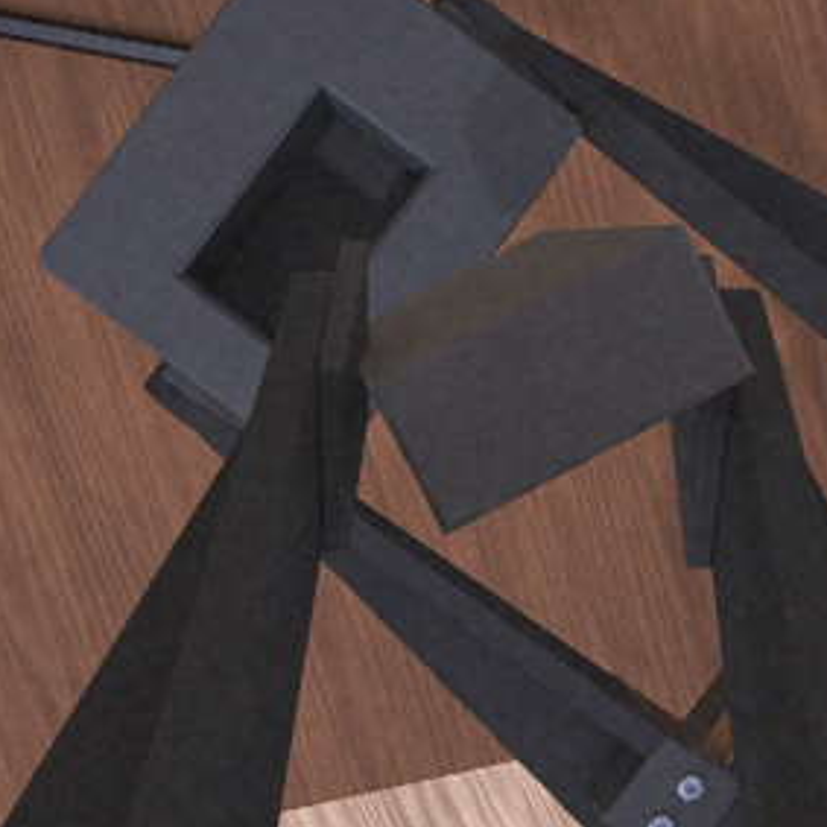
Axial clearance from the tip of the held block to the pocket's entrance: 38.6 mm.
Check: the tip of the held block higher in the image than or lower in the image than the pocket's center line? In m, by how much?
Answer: lower, 0.016 m
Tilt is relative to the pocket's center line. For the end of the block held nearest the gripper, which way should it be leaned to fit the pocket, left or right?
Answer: left
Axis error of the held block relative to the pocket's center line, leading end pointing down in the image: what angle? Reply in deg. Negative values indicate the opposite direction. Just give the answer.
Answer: -3
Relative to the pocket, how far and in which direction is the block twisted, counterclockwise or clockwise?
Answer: It's twisted 26° clockwise.
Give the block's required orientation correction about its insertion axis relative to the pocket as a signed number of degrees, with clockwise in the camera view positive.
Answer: -26°
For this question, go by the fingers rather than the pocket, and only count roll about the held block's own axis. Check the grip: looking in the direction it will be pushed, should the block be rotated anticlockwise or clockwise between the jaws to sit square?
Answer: It should be rotated clockwise between the jaws.
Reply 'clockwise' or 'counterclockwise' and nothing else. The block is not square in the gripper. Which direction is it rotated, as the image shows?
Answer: counterclockwise
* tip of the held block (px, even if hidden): (465, 329)
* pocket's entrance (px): (306, 220)
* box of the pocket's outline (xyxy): [181, 85, 430, 355]
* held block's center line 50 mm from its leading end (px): (515, 355)
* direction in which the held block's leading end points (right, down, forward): [-0.11, -0.09, 0.99]
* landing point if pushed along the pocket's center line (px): (462, 332)
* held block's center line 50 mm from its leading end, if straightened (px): (472, 323)
